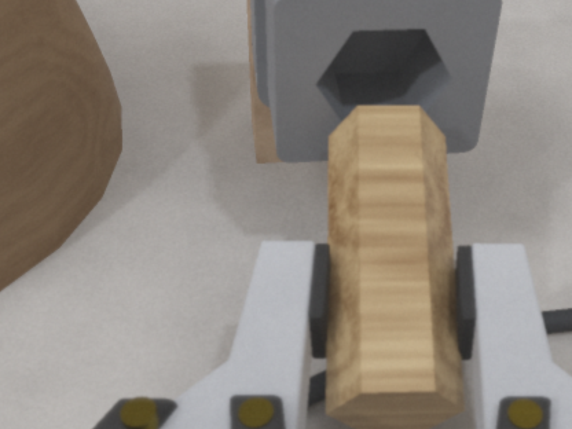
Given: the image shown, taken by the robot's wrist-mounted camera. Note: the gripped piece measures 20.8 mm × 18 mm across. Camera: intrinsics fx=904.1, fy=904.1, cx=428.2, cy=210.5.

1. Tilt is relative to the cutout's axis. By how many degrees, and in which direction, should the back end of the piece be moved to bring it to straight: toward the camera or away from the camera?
13°, toward the camera

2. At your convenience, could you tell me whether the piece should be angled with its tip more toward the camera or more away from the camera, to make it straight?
Away

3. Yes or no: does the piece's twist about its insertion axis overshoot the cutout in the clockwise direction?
No

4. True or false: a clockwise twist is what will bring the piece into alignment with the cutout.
True

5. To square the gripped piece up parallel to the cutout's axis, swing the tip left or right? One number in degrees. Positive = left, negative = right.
11

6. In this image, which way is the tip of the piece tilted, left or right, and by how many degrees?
Right, 11 degrees

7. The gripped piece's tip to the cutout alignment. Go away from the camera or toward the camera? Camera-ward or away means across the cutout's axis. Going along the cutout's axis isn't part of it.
Toward

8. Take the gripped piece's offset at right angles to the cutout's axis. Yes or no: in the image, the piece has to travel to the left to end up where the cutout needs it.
No

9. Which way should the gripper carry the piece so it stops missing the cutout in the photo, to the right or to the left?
It should carry it to the right.
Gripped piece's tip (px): [387, 136]
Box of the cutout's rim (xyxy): [319, 28, 449, 130]
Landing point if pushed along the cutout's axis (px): [384, 125]
